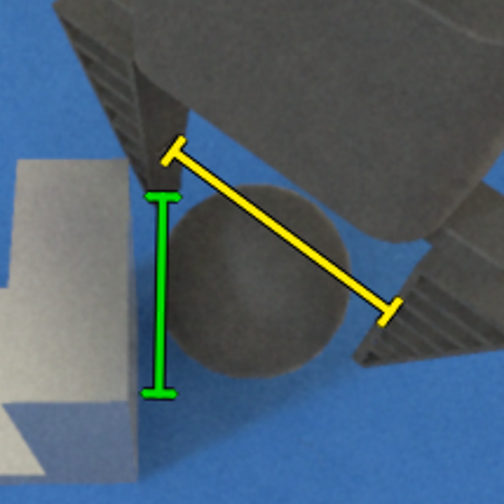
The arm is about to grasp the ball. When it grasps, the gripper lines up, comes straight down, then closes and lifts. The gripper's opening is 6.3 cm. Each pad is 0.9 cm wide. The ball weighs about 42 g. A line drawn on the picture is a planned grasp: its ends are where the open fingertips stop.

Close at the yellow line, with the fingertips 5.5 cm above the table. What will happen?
The fingers miss it, and close on air.
